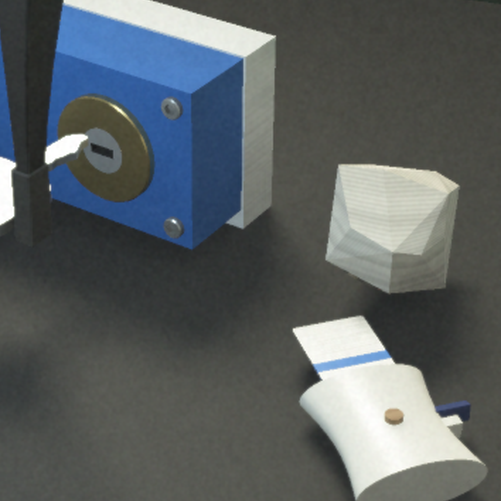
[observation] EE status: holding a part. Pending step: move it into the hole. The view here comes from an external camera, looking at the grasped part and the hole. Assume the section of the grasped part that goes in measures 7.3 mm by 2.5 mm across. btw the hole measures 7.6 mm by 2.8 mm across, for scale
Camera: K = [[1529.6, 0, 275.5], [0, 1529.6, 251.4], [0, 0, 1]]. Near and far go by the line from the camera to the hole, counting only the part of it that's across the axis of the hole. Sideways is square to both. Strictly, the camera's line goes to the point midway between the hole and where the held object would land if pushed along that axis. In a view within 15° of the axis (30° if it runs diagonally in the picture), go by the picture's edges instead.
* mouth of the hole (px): (102, 150)
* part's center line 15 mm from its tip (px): (43, 164)
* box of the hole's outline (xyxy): [90, 142, 113, 159]
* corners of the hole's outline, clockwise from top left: (90, 142), (113, 150), (113, 159), (91, 151)
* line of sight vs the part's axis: 56°
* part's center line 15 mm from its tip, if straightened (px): (49, 163)
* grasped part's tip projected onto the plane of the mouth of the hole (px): (106, 126)
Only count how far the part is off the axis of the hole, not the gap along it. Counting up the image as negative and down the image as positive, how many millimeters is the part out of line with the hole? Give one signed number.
-5 mm
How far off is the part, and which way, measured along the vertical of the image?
5 mm toward the top
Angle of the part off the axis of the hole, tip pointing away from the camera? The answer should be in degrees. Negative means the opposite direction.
-9
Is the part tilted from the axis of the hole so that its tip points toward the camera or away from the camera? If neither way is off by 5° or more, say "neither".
toward
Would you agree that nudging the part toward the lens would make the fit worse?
Yes
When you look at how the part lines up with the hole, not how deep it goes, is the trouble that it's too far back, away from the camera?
No
